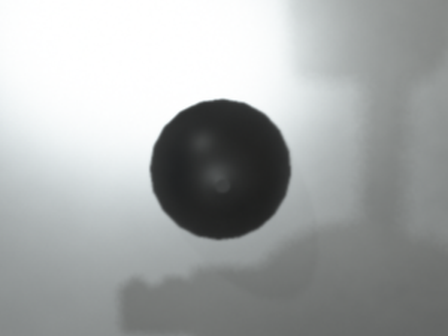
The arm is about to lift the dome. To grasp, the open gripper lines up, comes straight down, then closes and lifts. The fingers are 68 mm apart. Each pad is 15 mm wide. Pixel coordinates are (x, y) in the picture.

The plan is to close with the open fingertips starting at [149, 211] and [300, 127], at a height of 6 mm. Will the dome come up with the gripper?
Yes
